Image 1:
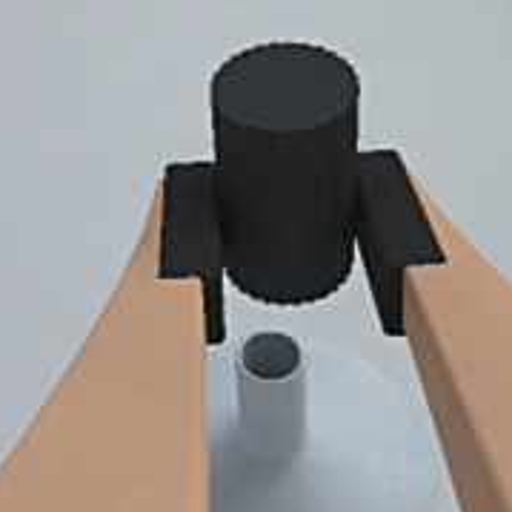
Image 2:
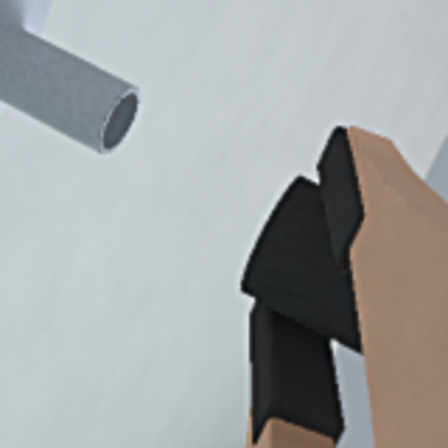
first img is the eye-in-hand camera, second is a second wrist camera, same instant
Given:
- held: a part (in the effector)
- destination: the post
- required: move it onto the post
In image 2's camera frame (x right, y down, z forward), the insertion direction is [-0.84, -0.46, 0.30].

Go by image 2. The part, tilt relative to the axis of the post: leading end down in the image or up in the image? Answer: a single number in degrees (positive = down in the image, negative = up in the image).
1
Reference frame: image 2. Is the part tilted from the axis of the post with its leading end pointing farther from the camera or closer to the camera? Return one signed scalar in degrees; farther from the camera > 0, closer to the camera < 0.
-4
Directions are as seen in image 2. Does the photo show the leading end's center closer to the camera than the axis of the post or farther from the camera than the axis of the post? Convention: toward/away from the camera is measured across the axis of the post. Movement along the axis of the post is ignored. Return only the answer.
Closer
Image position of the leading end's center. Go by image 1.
x=287, y=257
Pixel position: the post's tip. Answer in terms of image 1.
x=270, y=355
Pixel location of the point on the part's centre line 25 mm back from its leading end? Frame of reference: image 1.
x=284, y=97
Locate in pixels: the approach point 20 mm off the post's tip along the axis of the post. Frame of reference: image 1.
x=267, y=263
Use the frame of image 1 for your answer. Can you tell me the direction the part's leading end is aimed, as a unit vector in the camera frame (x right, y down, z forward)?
[0.11, 0.75, 0.65]
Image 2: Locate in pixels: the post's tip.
x=120, y=121
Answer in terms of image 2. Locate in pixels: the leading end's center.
x=271, y=233
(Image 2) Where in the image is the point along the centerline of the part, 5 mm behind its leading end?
x=307, y=251
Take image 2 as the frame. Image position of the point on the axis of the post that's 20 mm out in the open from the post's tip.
x=248, y=188
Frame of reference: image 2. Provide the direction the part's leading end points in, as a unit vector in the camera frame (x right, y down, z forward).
[-0.86, -0.45, 0.24]
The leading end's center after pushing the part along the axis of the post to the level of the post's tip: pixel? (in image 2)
x=98, y=141
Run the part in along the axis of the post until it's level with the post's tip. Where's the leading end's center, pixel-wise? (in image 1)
x=289, y=381
